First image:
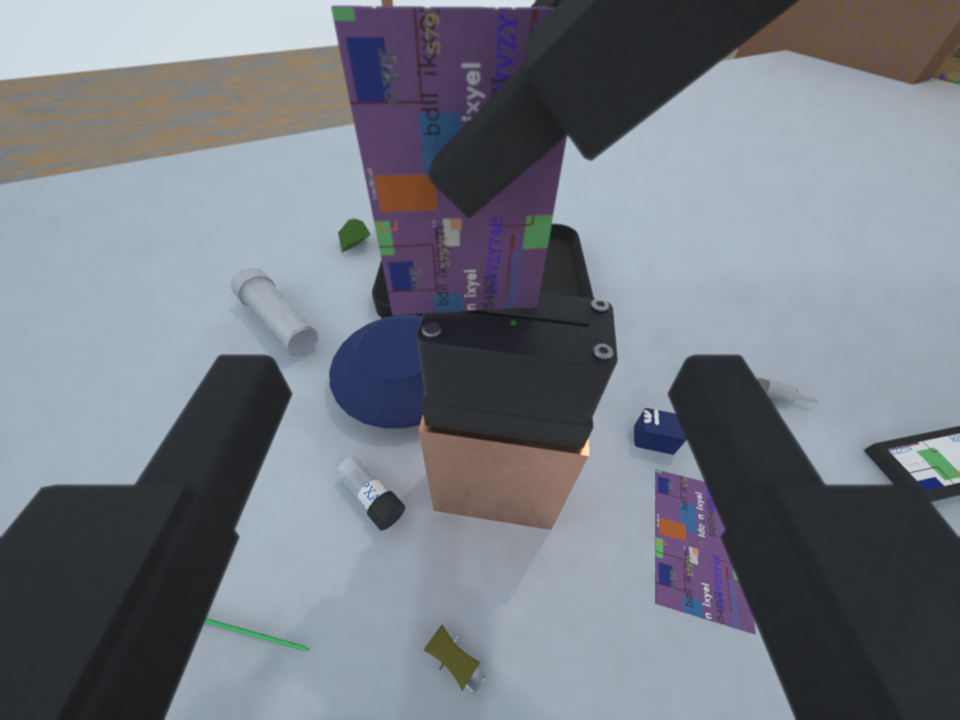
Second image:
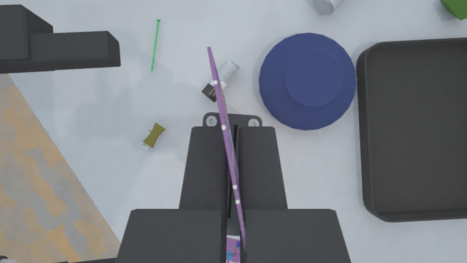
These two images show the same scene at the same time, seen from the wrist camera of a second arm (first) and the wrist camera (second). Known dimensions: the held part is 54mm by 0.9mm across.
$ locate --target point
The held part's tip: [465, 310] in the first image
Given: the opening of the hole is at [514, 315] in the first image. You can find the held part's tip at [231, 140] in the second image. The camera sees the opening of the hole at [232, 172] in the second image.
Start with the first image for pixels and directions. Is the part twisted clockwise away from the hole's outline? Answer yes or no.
No
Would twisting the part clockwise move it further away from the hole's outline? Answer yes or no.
No
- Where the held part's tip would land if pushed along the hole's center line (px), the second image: [231, 140]
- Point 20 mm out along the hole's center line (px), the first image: [519, 272]
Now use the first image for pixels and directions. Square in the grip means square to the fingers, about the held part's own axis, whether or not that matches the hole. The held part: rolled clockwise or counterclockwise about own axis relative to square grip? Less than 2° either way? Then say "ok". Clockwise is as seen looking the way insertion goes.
Counterclockwise
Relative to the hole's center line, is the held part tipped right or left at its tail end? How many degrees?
0°
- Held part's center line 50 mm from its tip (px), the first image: [464, 177]
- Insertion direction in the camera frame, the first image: [-0.02, 0.64, 0.77]
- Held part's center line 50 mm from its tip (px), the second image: [230, 147]
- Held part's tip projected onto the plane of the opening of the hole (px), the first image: [465, 312]
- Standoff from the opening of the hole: 1.2 mm
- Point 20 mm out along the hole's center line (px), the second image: [232, 178]
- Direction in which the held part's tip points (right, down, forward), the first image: [-0.02, 0.64, 0.77]
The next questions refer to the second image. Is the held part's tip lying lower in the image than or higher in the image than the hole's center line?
Higher
